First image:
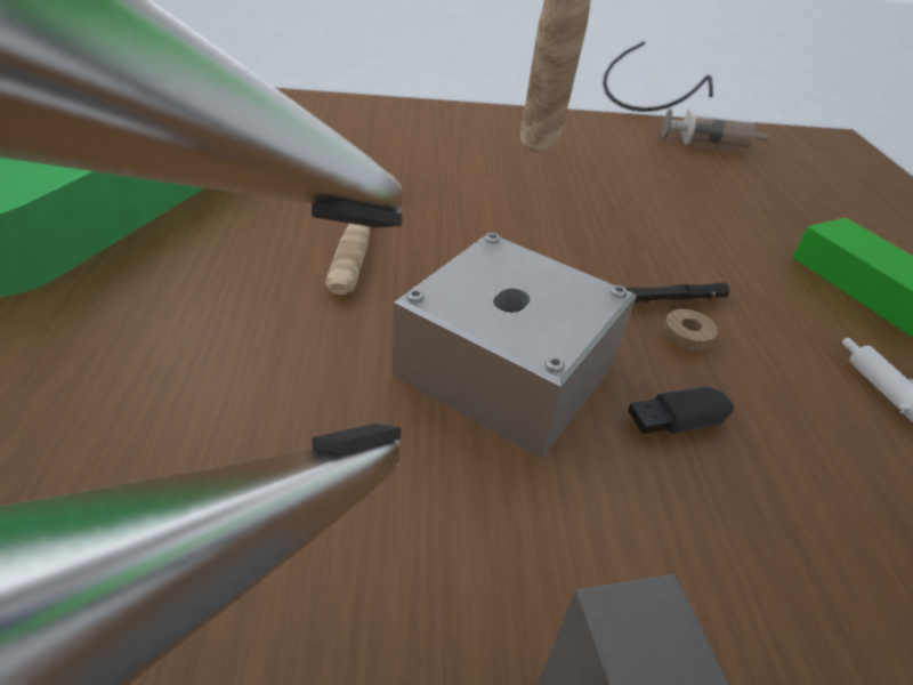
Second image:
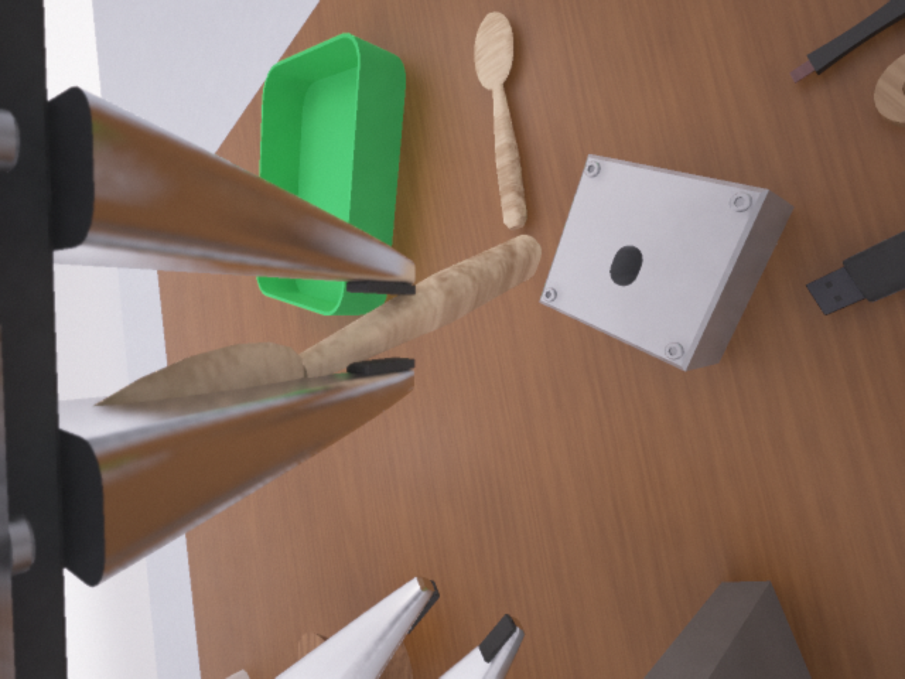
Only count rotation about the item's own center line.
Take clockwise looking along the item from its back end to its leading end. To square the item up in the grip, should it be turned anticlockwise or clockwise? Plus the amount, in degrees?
anticlockwise, 33 degrees

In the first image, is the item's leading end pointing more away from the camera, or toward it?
away
